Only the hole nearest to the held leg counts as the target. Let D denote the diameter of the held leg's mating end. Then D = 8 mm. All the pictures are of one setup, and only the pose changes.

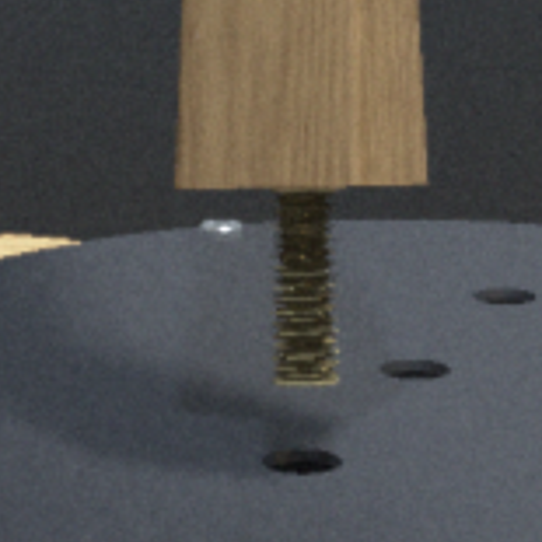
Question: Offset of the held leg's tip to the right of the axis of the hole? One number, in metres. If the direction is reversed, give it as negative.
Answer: 0.000
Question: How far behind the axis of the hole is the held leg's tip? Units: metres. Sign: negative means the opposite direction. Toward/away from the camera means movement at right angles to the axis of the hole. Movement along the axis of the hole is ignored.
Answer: -0.004
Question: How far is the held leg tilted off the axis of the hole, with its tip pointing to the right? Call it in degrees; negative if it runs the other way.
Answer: 1
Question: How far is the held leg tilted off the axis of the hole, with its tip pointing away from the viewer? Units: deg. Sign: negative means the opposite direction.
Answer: -12
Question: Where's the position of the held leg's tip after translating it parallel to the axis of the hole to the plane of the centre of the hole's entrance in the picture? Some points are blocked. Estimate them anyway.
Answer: (304, 472)
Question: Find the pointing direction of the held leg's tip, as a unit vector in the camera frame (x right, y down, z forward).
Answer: [0.02, 0.99, 0.12]

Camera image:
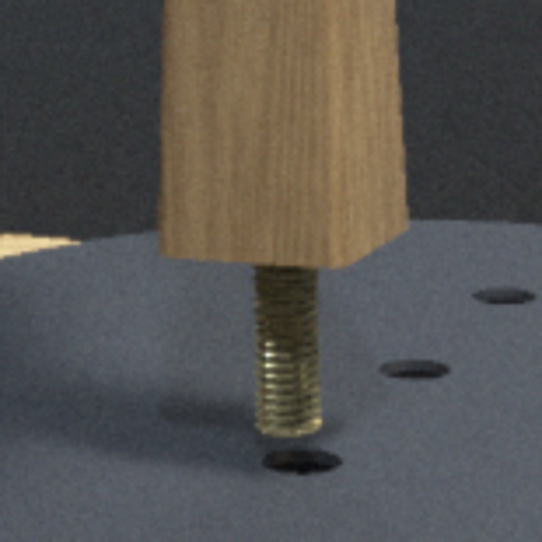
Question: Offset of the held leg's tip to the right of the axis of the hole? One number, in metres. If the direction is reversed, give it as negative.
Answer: -0.002
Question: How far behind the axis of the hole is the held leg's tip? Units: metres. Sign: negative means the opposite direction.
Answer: 0.003
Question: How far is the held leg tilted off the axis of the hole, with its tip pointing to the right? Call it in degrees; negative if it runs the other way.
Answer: 1
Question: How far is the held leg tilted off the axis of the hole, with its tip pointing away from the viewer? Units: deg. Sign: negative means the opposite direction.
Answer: -1
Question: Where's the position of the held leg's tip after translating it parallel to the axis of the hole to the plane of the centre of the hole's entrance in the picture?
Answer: (288, 454)
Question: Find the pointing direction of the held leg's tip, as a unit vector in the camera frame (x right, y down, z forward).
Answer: [0.04, 0.95, 0.30]

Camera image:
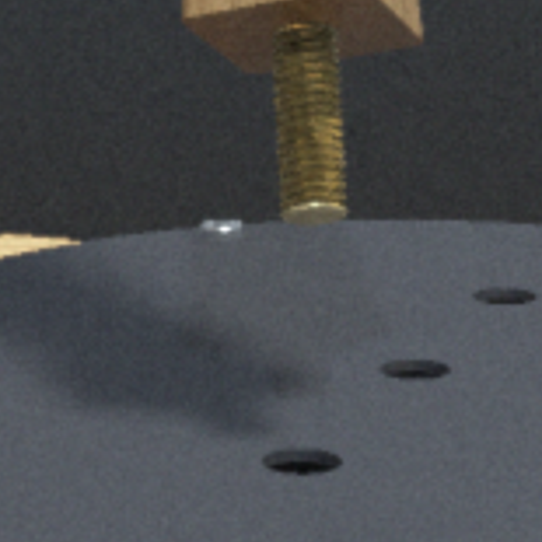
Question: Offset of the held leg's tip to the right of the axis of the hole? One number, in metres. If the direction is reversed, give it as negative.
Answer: 0.001
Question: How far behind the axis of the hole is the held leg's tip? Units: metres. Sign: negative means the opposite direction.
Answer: 0.006
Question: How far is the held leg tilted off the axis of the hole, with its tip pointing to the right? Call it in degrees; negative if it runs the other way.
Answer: 3
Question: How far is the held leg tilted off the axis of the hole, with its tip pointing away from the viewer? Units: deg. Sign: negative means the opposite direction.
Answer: -28
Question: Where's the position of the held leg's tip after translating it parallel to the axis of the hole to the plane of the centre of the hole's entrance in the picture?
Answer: (312, 446)
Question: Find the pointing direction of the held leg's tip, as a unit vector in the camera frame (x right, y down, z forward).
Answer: [0.04, 0.99, -0.16]

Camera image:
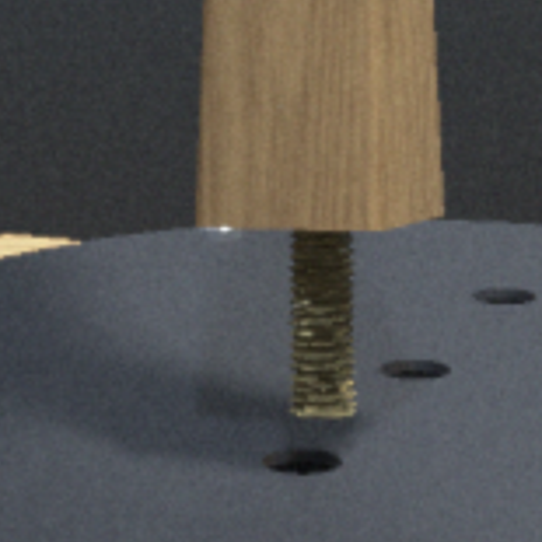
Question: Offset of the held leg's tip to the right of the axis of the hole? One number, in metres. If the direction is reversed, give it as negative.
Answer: 0.002
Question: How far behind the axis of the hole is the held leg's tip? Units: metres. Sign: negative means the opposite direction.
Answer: 0.000
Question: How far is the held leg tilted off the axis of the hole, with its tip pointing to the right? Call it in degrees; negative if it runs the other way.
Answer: 1
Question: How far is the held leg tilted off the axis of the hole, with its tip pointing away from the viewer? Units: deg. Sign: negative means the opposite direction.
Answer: -8
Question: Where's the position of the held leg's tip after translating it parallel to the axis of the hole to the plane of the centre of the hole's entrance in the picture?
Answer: (322, 460)
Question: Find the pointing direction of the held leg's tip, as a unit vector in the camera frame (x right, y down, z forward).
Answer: [0.02, 0.98, 0.19]

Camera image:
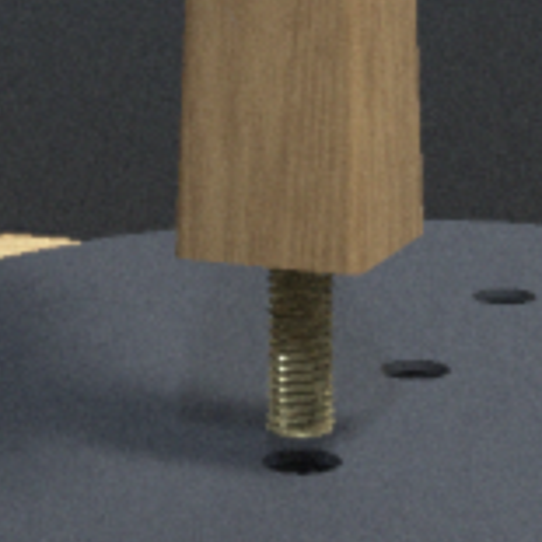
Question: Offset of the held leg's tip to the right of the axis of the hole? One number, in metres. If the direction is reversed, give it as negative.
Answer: 0.000
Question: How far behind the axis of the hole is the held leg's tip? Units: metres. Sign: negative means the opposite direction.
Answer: 0.004
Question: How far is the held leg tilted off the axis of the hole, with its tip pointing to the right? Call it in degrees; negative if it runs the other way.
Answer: 0
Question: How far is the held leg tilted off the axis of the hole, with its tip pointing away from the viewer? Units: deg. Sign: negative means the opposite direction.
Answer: 0
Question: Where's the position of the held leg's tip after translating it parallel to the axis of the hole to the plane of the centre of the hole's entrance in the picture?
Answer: (300, 451)
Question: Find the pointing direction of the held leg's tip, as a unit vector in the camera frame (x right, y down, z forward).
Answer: [0.02, 0.94, 0.33]

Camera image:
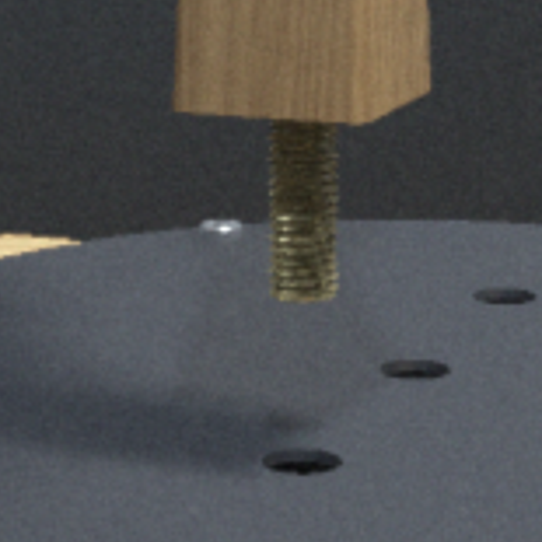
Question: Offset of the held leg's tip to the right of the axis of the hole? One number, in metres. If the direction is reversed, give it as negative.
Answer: 0.000
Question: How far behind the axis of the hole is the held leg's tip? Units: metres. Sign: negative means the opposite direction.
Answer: 0.000
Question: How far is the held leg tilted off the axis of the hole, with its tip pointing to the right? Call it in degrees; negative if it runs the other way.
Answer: 0
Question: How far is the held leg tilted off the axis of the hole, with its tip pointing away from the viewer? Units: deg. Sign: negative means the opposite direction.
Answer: 0
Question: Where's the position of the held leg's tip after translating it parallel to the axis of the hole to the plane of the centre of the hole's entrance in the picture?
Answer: (302, 461)
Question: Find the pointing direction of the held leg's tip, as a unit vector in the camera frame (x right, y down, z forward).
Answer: [0.02, 0.94, 0.33]

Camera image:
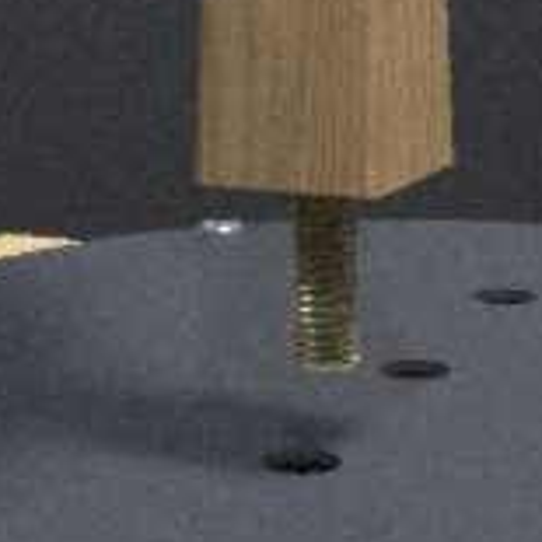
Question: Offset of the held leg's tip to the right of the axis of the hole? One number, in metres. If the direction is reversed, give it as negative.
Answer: 0.003
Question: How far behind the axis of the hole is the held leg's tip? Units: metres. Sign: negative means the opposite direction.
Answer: 0.001
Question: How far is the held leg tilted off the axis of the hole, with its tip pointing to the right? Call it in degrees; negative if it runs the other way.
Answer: 0
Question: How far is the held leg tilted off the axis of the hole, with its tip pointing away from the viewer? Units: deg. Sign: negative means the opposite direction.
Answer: -1
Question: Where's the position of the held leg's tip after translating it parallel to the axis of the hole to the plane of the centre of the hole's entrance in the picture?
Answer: (324, 459)
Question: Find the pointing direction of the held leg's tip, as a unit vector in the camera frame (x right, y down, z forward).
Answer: [0.03, 0.95, 0.31]
